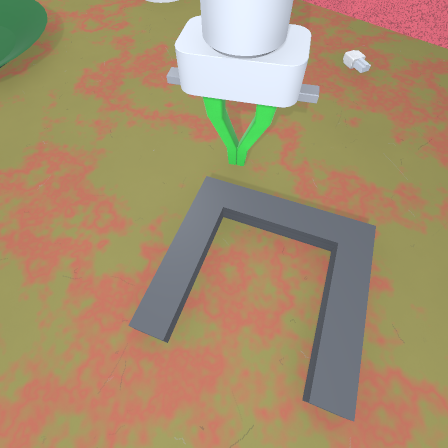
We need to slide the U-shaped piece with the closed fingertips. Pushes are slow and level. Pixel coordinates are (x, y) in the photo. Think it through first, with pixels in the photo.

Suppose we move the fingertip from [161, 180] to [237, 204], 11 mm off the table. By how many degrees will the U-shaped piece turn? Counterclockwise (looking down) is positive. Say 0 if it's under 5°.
Center of mass: [267, 258]
Looking along the push, its line passes 36 mm left of the center of mass.
Pushing on the left turns it clockwise.
Answer: -11
